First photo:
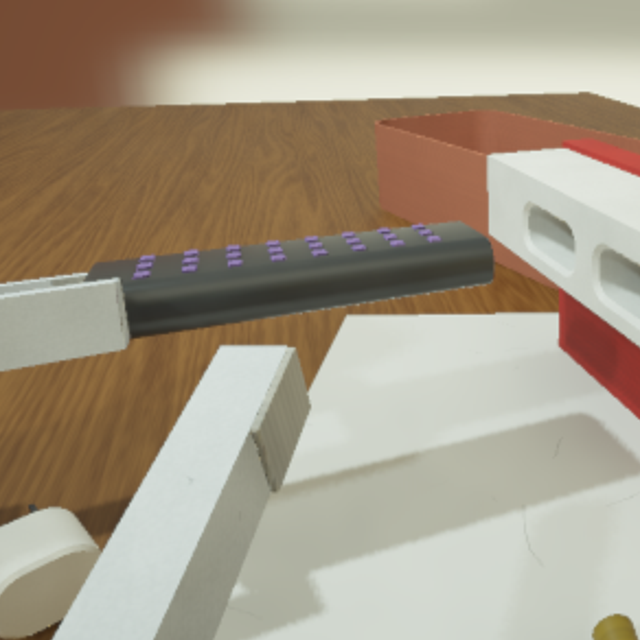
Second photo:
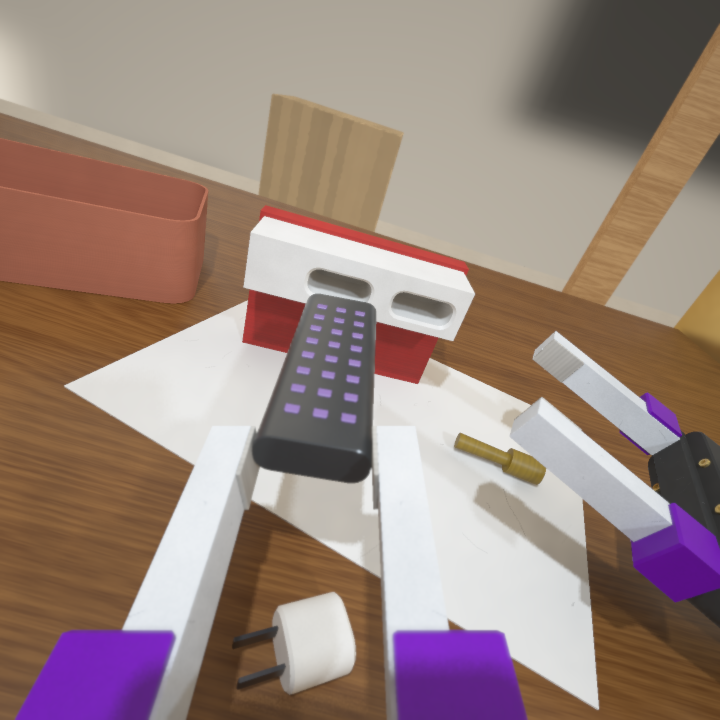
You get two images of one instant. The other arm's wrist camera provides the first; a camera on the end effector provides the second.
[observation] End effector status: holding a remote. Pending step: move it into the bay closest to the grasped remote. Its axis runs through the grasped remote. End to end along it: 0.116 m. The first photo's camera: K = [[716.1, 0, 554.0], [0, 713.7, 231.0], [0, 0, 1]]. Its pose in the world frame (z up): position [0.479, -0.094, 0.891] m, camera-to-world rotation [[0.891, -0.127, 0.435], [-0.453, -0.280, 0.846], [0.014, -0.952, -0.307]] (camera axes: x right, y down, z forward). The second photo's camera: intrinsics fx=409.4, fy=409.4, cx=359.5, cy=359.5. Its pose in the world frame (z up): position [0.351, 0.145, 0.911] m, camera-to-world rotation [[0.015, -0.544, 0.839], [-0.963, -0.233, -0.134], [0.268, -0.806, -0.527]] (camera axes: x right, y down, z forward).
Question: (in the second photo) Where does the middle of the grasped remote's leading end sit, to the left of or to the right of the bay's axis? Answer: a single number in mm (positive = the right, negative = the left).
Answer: 3
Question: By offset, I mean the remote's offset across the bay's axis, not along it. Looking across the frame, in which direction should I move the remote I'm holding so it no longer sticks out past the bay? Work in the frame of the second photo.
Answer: To the left.
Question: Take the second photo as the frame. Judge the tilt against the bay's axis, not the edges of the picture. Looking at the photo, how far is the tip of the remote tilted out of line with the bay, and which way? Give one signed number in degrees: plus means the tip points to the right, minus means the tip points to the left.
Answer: 2°
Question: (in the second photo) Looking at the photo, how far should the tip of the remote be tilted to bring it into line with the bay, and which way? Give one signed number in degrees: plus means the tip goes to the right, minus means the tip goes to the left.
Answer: -2°
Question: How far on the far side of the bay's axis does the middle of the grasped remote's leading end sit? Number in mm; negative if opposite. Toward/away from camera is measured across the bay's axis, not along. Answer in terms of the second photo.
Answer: 0
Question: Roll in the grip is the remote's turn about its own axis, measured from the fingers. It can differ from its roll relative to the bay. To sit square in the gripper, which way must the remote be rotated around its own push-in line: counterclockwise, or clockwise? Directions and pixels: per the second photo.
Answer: It must be rotated counterclockwise, by 10 degrees.
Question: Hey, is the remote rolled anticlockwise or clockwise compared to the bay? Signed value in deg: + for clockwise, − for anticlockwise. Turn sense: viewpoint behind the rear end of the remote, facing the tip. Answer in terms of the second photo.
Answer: -5
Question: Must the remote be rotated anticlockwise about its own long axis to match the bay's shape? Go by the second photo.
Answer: no
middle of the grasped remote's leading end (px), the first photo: [474, 250]
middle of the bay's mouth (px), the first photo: [547, 237]
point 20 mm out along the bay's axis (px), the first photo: [497, 244]
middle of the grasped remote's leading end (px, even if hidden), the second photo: [341, 310]
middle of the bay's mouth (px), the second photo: [339, 288]
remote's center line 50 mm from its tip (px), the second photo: [332, 357]
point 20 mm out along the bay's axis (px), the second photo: [337, 302]
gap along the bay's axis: 30 mm
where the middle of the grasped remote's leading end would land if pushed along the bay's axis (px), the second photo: [343, 289]
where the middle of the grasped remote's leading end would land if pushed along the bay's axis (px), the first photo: [550, 239]
